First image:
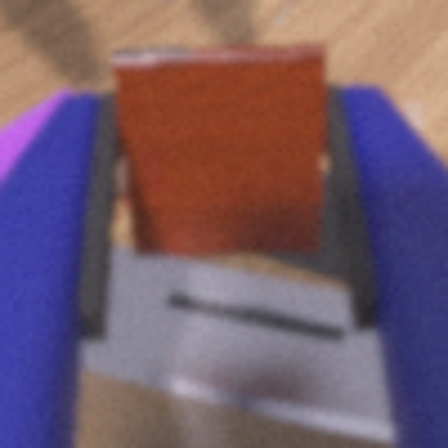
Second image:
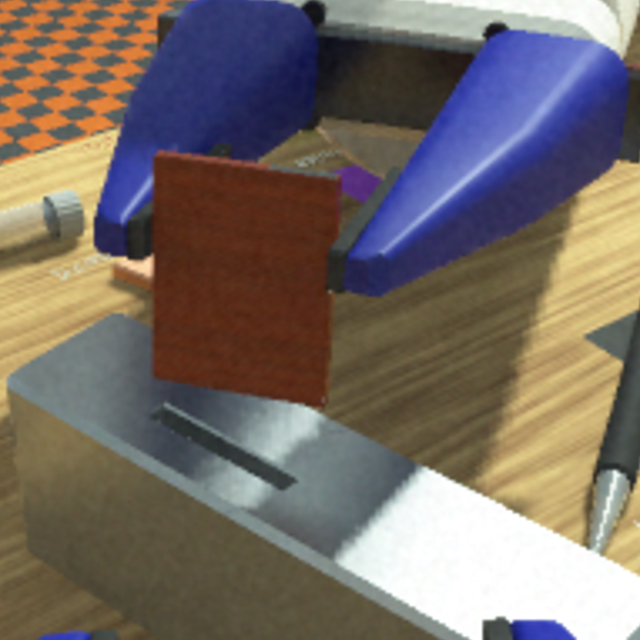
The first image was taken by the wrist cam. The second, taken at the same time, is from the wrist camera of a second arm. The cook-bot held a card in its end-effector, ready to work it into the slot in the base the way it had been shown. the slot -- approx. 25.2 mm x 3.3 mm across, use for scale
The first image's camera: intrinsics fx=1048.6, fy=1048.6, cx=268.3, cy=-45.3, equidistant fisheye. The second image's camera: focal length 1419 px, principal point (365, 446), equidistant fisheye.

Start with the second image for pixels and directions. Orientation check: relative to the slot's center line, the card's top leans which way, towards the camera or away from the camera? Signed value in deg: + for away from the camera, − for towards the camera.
+8

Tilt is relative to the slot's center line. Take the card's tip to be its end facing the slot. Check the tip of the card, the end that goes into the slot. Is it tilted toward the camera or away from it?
Toward the camera

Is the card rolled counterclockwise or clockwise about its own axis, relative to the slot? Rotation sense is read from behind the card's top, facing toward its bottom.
Counterclockwise

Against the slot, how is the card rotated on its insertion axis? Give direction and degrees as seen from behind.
Anticlockwise 23°

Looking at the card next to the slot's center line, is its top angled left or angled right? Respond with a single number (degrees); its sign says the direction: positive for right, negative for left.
+1

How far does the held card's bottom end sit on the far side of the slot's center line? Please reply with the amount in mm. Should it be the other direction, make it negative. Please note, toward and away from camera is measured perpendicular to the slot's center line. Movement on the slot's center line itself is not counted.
-1.8
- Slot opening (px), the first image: (253, 315)
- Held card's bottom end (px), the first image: (226, 251)
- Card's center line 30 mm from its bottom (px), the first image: (219, 65)
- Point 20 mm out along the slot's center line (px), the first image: (246, 195)
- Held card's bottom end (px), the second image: (239, 390)
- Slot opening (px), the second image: (221, 444)
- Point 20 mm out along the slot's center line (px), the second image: (219, 325)
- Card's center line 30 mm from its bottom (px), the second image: (245, 178)
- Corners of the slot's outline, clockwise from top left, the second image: (147, 414), (163, 403), (298, 477), (282, 489)
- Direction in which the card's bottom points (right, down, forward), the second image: [-0.06, 0.86, 0.50]
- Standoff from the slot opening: 10.7 mm
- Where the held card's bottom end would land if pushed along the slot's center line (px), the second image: (239, 452)
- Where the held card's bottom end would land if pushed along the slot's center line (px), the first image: (230, 312)
